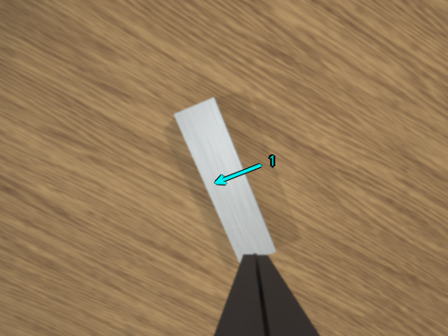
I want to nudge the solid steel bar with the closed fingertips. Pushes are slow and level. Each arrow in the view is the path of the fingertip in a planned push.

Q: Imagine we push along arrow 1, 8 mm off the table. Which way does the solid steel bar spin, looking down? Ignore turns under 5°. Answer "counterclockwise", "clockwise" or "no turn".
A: counterclockwise
